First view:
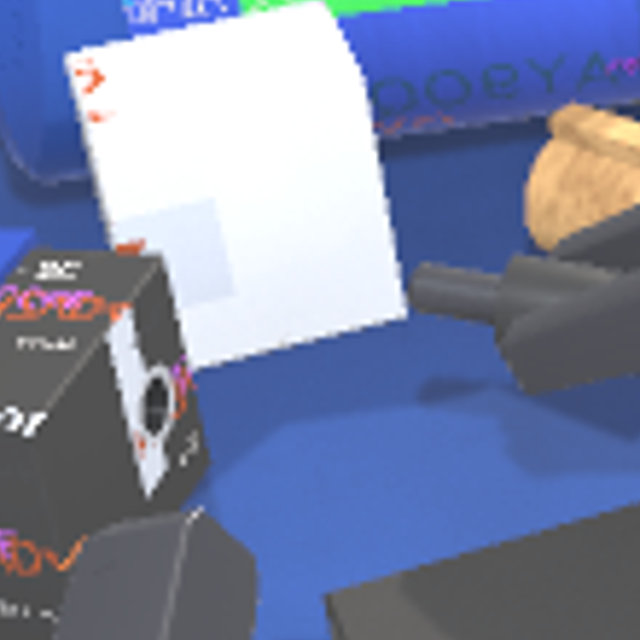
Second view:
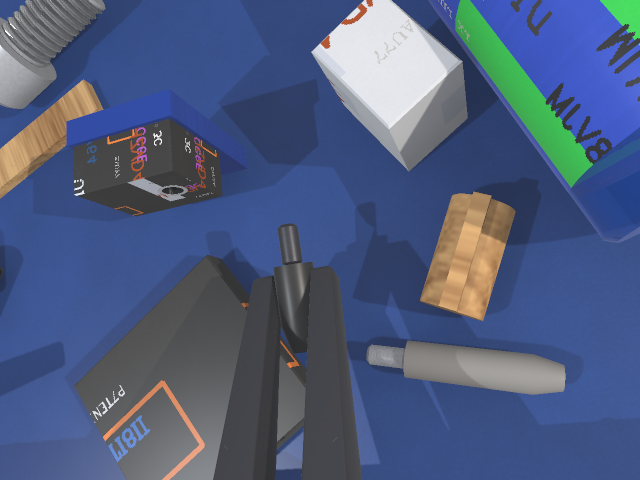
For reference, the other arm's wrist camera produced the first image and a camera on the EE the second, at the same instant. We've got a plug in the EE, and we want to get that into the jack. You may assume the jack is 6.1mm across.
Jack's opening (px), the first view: (155,405)
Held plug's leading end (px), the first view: (413,286)
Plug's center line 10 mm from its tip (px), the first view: (501,301)
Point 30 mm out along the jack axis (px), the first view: (438,421)
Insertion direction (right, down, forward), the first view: [-0.98, -0.04, 0.20]
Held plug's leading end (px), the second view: (287,224)
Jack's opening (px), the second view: (172,190)
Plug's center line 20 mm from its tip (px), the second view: (297,298)
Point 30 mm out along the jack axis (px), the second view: (178,294)
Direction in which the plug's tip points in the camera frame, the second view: [-0.15, -0.98, 0.09]
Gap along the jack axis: 1.55 cm
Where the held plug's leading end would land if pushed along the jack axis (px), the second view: (281,171)
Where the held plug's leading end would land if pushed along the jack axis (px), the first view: (279,279)
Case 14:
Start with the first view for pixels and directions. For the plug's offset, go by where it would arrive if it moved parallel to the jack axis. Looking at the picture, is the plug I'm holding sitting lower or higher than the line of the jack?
higher
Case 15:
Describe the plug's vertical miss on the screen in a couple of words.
Too far up
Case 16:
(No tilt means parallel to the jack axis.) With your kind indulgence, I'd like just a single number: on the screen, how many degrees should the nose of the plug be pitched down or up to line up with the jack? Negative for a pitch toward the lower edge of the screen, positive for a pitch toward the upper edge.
-7°
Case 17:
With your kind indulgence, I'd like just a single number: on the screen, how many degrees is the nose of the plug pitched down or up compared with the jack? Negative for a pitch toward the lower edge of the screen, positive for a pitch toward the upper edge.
+7°
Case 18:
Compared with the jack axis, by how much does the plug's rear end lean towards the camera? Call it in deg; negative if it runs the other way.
-4
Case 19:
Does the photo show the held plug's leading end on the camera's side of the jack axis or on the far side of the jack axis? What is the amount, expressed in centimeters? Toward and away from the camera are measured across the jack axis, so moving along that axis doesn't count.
2.88 cm to the far side
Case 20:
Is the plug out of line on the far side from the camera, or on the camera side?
On the far side from the camera, 28.8 mm.
